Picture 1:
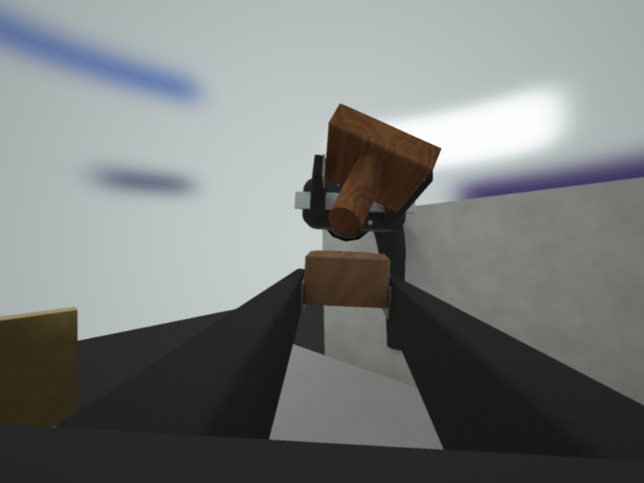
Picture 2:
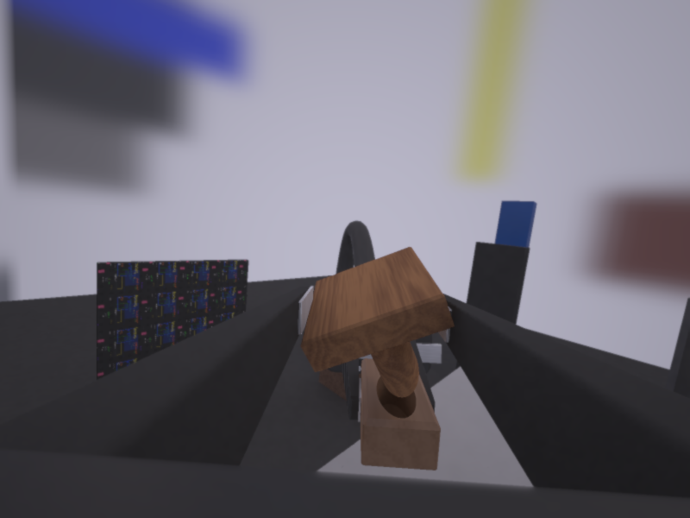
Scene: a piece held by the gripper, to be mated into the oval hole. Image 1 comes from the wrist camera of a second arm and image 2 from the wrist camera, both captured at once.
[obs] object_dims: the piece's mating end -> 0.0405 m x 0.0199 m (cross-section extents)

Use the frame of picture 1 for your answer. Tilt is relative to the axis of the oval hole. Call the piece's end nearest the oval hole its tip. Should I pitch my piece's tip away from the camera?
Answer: Yes.
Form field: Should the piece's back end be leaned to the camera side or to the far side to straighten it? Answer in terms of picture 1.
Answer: The back end should be leaned 16° to the camera side.
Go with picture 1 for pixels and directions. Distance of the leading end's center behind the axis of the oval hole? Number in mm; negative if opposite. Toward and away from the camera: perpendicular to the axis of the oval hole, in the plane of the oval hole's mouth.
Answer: 2
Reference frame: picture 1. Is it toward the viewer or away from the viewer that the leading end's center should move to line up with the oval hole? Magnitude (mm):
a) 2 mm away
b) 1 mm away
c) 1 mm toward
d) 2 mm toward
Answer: d
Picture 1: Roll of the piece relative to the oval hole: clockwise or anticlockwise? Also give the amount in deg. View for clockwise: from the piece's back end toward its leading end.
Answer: 0 degrees
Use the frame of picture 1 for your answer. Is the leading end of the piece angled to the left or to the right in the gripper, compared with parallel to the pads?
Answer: left
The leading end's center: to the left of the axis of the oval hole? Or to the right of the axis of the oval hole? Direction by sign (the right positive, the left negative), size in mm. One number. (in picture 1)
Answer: 0
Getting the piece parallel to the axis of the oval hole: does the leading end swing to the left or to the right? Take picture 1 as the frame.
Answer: right
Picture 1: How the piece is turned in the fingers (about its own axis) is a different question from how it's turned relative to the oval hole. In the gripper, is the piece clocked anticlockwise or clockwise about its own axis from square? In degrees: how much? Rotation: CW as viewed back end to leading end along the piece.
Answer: 3 degrees anticlockwise
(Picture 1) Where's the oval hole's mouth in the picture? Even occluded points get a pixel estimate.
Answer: [343, 251]
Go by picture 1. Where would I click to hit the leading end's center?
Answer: [344, 222]
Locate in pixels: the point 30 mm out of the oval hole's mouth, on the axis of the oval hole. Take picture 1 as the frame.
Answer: [345, 197]
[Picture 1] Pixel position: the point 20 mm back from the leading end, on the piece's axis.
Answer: [358, 193]
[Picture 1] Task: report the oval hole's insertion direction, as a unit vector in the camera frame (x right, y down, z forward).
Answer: [-0.04, 1.00, -0.03]
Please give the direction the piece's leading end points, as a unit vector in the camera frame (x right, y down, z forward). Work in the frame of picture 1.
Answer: [-0.44, 0.86, -0.25]
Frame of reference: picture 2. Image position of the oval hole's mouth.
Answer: [395, 392]
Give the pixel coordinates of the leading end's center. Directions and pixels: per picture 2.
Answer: [398, 365]
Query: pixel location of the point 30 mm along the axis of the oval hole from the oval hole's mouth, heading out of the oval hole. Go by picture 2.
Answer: [399, 337]
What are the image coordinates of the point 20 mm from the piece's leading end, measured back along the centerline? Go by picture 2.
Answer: [385, 334]
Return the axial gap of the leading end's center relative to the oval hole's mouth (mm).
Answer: 16
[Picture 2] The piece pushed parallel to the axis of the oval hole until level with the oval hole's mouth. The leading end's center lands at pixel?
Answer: [396, 394]
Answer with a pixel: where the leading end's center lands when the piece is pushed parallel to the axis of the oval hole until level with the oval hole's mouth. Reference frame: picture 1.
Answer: [342, 251]
